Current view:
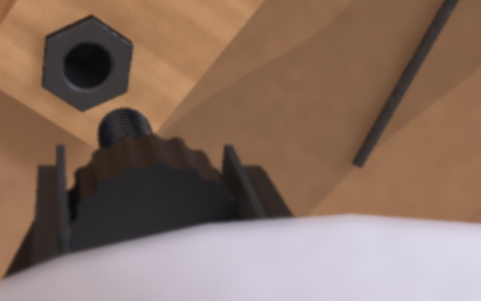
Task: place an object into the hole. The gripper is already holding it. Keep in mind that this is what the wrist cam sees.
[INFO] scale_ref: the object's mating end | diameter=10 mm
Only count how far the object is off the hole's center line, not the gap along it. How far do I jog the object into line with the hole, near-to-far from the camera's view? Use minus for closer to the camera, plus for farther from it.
-3 mm

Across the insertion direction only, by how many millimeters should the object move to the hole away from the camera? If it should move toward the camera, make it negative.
-3 mm

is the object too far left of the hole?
no

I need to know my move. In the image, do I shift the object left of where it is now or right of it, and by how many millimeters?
Left of it, 3 mm

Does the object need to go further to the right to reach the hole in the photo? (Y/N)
N

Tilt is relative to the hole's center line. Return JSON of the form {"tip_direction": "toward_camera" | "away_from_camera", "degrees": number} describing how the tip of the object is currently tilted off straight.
{"tip_direction": "away_from_camera", "degrees": 3}
